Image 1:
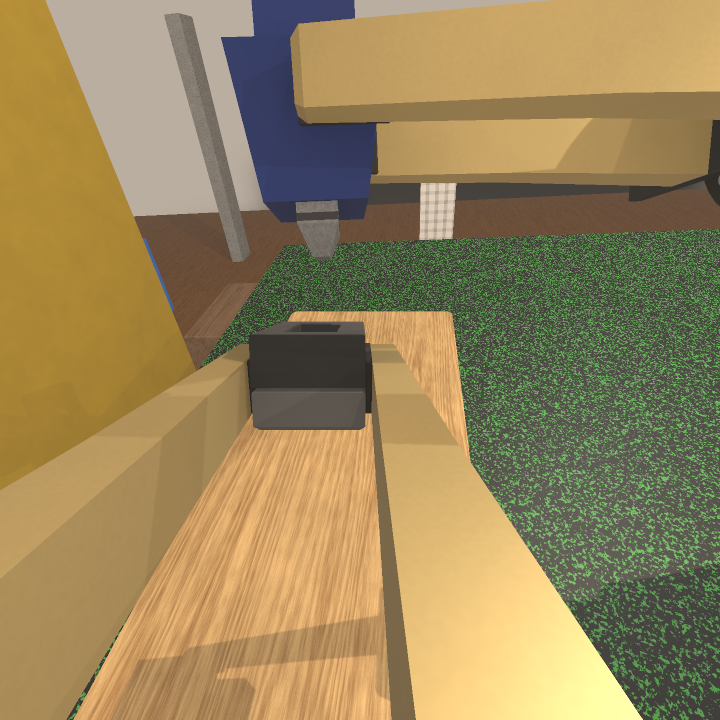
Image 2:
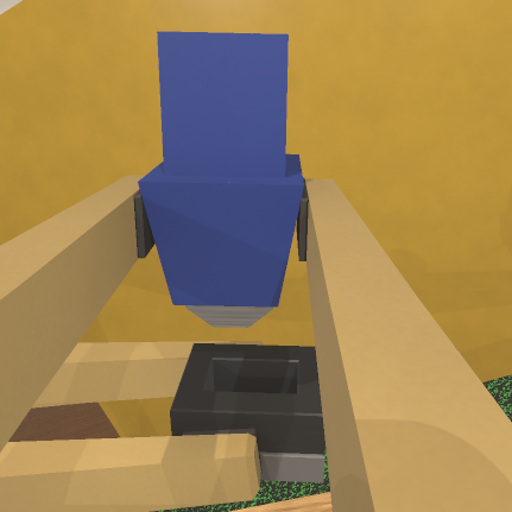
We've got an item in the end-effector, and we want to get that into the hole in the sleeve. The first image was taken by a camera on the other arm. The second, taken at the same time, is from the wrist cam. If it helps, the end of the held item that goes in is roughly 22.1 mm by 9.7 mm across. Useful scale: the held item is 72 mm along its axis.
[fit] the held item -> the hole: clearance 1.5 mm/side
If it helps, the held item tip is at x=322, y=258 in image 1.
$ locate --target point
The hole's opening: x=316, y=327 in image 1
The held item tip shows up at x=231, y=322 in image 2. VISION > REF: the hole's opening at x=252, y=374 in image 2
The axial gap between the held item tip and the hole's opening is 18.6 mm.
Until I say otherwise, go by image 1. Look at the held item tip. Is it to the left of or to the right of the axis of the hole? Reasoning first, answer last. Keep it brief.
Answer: Leading end at x=322, y=258, hole at x=316, y=327
Gap along the axis ≈ 18.6 mm
Pushed straight in, it lands at x=323, y=328
Its miss has a component of 7.4 px to the right
Scale that way ≈ 3.59 px/mm
Offset = 7.4 / 3.59 = 2.1 mm
=> right
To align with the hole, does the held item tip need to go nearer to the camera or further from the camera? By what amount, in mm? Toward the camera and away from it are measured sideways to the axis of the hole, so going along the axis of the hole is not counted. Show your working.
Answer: Image 1: leading end at x=322, y=258, hole at x=316, y=327
Image 2: leading end at x=231, y=322, hole at x=252, y=374
Let g be the gap along the axis, d the offset away from image 1's camera, and s the offset to the right in image 1
s ≈ 2.0 mm
In image 1 it looks 18.0 mm out along the axis: 1.0 g + 0.09 d = 18.0
In image 2 it looks -5.4 mm across the axis (right is positive): 1.0 d - 0.01 s = -5.4
Solving: g = 18.5 mm, d = -5.4 mm
=> 5.4 mm further
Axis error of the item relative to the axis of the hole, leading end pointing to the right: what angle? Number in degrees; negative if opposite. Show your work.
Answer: Leading end at x=322, y=258
50 mm back along its center line: x=309, y=47
If it were straight, that would be at x=319, y=45
The difference has a component of 9.8 px to the left
At about 4.16 px/mm, that's 9.8 / 4.16 = 2.4 mm
Its tail end leans asin(2.4 / 50) = 3° that way, so its leading end points to the right
=> 3
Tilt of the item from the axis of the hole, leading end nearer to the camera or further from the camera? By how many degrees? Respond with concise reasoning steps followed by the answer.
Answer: If it were straight, the item would be seen about 95° from end-on
It's seen about 96° from end-on
Its tail end leans 96 - 95 = 1° further from the camera, so its leading end points nearer to the camera
=> 1° nearer
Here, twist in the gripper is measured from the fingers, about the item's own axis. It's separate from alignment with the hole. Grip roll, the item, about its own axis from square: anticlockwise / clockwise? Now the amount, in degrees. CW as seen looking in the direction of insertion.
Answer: 0°
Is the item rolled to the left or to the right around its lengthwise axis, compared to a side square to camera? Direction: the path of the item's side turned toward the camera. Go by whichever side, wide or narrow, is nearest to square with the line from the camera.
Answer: left
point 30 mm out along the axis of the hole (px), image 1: x=314, y=217
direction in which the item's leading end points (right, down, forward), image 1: [0.05, 0.99, 0.16]
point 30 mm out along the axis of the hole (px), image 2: x=251, y=280
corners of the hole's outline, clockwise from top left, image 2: x=212, y=358, x=297, y=361, x=297, y=392, x=204, y=389
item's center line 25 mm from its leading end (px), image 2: x=230, y=234
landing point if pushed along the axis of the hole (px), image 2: x=233, y=380
